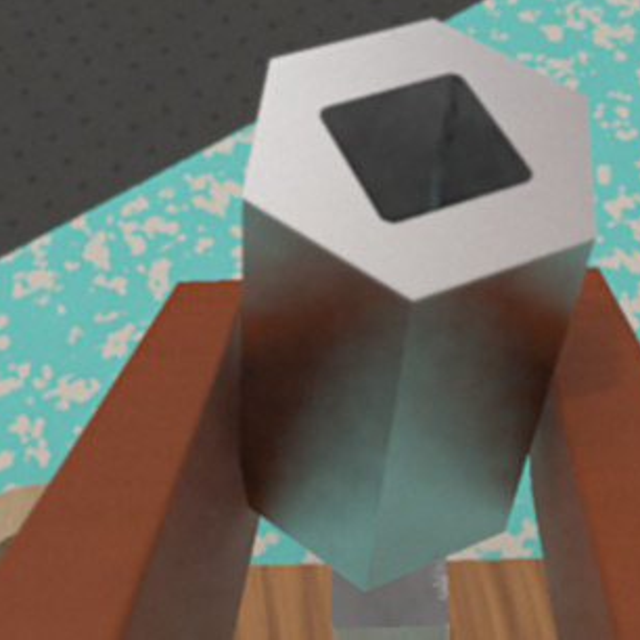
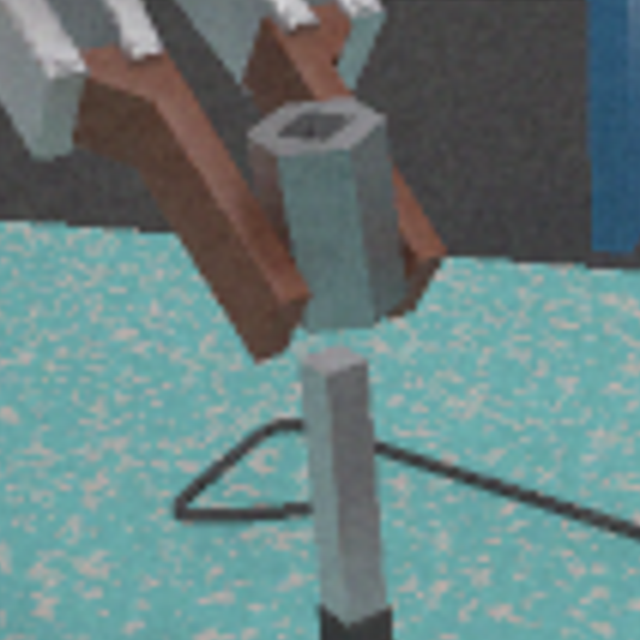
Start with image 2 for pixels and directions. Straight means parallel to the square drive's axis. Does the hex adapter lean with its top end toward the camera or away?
toward
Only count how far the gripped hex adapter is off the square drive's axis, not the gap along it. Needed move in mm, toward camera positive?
-4 mm
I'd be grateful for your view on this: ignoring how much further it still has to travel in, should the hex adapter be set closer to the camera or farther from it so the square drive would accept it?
farther
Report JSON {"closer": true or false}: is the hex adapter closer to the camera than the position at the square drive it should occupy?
{"closer": true}
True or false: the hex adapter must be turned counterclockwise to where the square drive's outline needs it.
False
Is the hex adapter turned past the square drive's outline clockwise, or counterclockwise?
counterclockwise
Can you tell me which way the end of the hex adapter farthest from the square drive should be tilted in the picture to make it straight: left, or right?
Right
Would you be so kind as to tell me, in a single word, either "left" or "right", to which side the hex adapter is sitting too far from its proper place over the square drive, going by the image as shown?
right
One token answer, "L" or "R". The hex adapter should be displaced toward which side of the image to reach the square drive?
L
